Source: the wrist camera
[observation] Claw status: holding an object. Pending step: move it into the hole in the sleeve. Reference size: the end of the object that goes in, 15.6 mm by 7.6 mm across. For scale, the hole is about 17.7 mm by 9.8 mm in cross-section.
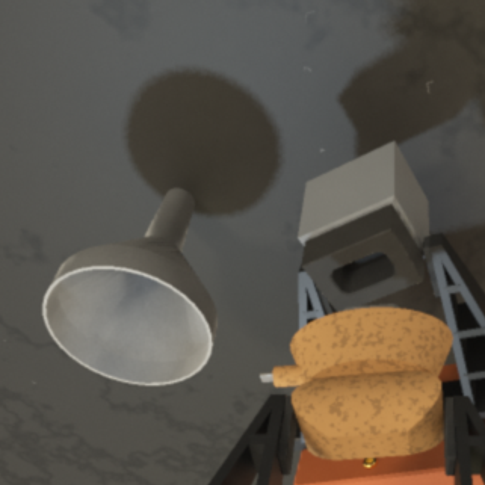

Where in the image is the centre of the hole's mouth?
(363,274)
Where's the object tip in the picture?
(371,315)
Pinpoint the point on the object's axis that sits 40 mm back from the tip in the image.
(370,437)
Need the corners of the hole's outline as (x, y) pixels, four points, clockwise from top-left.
(327,273), (383,250), (399,275), (345,296)
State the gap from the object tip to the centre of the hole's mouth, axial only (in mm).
18 mm
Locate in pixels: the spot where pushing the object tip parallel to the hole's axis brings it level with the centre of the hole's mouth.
(373,270)
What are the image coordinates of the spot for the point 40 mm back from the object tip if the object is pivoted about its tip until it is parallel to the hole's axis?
(367,438)
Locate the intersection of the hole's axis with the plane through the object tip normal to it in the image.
(361,320)
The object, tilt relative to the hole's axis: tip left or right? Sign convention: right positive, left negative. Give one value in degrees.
-1
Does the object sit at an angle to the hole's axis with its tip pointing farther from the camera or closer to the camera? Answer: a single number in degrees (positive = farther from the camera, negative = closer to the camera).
+1
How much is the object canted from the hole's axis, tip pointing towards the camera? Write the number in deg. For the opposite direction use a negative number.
-1
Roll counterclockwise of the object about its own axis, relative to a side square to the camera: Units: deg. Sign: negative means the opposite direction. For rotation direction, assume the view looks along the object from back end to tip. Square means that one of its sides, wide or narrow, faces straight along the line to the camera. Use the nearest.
+8
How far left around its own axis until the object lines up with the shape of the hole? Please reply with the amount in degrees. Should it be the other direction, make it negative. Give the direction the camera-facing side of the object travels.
+22
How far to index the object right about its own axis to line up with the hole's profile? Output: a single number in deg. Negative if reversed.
-22
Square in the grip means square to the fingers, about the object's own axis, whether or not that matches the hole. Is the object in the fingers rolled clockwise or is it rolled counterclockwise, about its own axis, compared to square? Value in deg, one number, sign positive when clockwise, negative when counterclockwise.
-6
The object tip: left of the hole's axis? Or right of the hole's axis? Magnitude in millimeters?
Right, 3 mm
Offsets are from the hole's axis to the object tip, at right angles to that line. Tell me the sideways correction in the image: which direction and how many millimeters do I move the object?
Left, 3 mm
